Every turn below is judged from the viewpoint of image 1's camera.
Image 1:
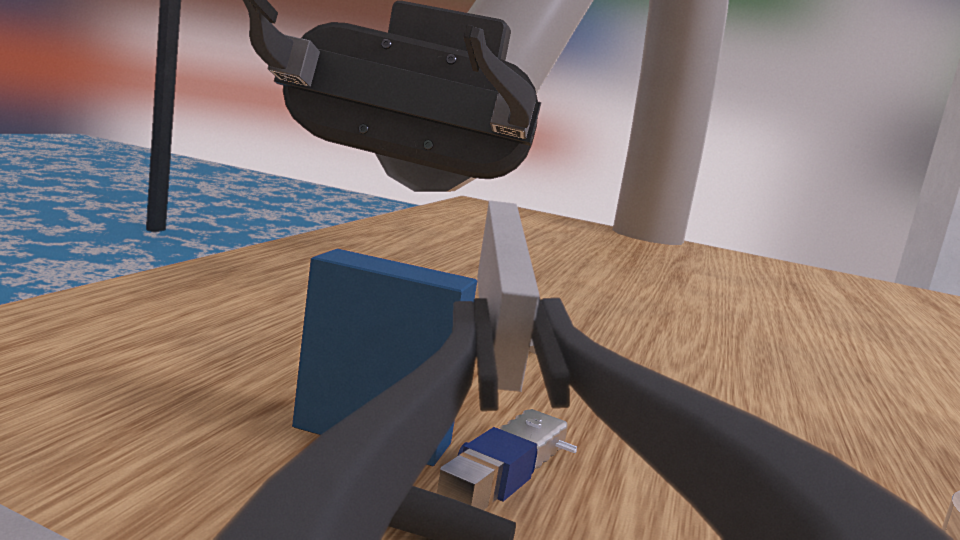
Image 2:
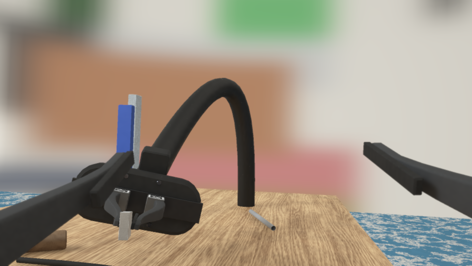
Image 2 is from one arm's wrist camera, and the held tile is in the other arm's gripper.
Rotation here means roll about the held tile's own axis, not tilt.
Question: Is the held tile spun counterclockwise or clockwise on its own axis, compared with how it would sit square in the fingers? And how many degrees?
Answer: 10 degrees clockwise
